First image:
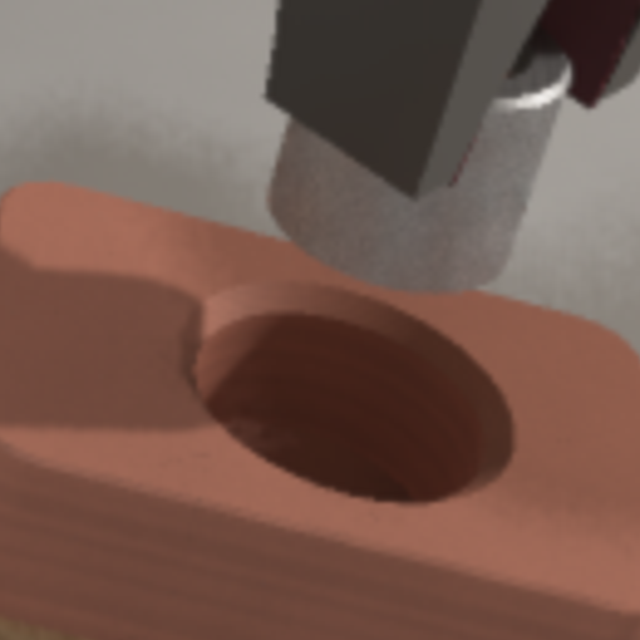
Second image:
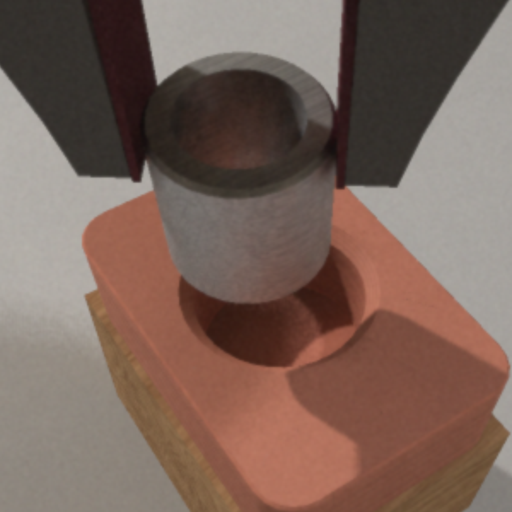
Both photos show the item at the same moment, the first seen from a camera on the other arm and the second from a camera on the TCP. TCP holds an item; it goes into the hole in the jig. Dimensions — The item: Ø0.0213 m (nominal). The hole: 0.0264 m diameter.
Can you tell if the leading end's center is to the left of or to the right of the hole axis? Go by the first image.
left
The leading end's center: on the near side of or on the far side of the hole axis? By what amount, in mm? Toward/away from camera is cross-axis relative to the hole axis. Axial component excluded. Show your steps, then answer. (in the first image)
The first image: leading end at [388, 223], hole at [348, 388]
The second image: leading end at [249, 235], hole at [279, 286]
Let g be the gap along the axis, d the offset away from the first image's camera, and s the offset to the right in the first image
s ≈ -2.0 mm
In the first image it looks 14.4 mm out along the axis: 0.83 g + 0.55 d = 14.4
In the second image it looks -3.7 mm across the axis (right is positive): -0.95 d - 0.33 s = -3.7
Solving: g = 14.3 mm, d = 4.6 mm
So: 4.6 mm to the far side
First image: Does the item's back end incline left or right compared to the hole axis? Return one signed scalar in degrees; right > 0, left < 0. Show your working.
Leading end at [388, 223]
10 mm back along its center line: [419, 123]
If it were straight, that would be at [426, 127]
The difference has a component of 7.4 px left
At about 12.02 px/mm, that's 7.4 / 12.02 = 0.6 mm
Its back end leans asin(0.6 / 10) = 3° that way, so its leading end points right
So: -3
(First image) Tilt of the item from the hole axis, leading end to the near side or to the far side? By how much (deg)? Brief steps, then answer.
If it were straight, the item would be seen about 59° from end-on
It's seen about 61° from end-on
Its back end leans 61 - 59 = 2° to the far side, so its leading end points to the near side
So: 2° to the near side
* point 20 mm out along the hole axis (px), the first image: [422, 202]
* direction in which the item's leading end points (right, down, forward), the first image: [-0.19, 0.82, 0.54]
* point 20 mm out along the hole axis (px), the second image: [276, 180]
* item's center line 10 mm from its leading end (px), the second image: [244, 177]
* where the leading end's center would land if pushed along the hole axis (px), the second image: [255, 305]
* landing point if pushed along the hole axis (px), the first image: [337, 352]
